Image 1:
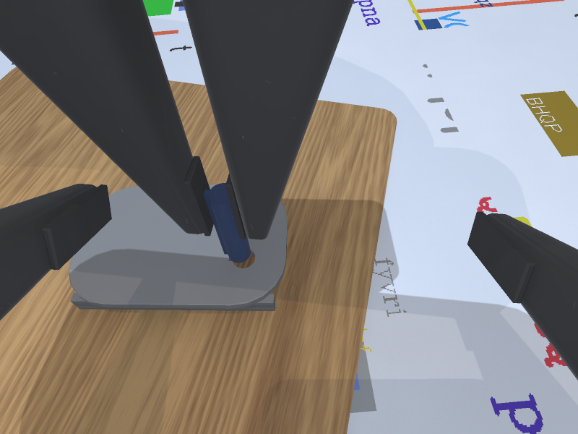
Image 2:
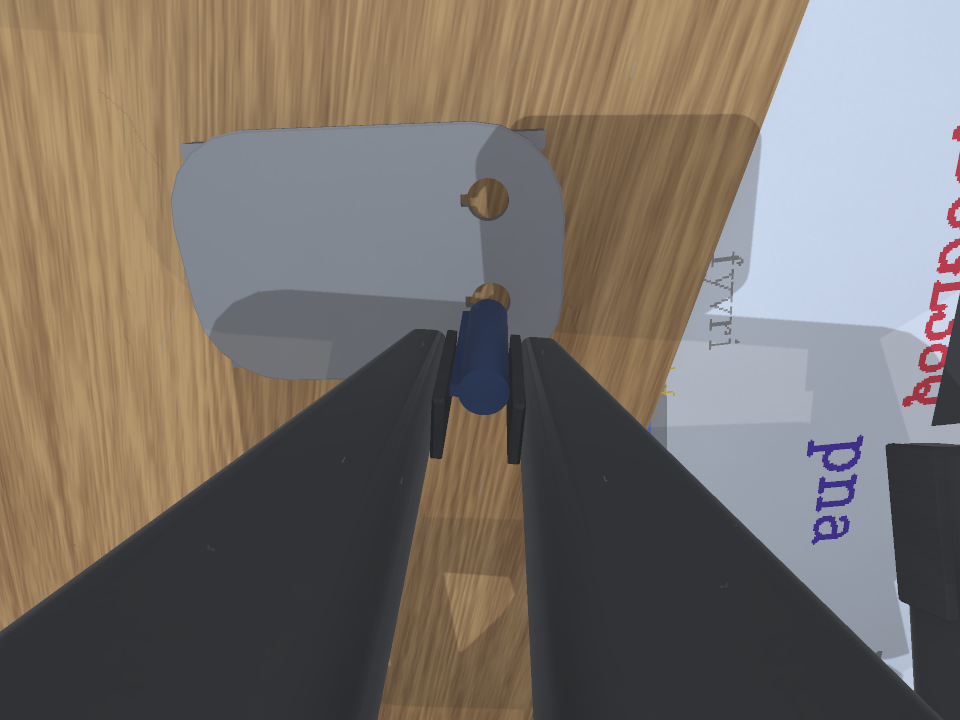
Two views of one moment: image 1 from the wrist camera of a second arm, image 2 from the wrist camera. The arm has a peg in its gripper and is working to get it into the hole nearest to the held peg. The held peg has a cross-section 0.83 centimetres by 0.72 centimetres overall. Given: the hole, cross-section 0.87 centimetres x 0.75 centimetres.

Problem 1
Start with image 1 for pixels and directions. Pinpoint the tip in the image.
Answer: [239, 252]

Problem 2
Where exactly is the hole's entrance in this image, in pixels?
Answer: [243, 258]

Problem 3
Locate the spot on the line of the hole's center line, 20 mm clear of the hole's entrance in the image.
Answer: [234, 223]

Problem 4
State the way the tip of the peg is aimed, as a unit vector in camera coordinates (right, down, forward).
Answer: [0.05, 0.58, 0.81]

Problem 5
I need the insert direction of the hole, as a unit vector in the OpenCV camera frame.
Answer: [0.05, 0.58, 0.81]

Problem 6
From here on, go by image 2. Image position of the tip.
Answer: [488, 317]

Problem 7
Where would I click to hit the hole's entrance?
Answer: [491, 301]

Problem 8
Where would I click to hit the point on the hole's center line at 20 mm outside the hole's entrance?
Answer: [489, 342]

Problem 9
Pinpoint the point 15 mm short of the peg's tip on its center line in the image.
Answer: [486, 350]

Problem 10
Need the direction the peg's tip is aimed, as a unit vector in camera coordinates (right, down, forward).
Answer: [0.03, -0.42, 0.91]

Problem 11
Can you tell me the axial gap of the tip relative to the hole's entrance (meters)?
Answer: 0.005

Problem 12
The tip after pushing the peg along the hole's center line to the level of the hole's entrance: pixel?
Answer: [488, 307]

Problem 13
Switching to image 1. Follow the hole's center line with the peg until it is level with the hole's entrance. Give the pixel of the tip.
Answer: [241, 261]

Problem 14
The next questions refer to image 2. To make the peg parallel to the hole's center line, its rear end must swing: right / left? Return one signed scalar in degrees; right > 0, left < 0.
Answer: 0.0

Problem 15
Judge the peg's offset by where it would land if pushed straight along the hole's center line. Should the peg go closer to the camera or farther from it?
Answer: Closer

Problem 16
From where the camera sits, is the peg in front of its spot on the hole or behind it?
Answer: behind

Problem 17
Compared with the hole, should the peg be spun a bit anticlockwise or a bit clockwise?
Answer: anticlockwise

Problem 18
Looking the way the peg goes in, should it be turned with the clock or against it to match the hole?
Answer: Against it

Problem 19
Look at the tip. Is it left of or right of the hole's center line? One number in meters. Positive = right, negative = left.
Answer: 0.000

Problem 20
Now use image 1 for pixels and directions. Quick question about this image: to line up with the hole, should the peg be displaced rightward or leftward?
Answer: It should be displaced rightward.
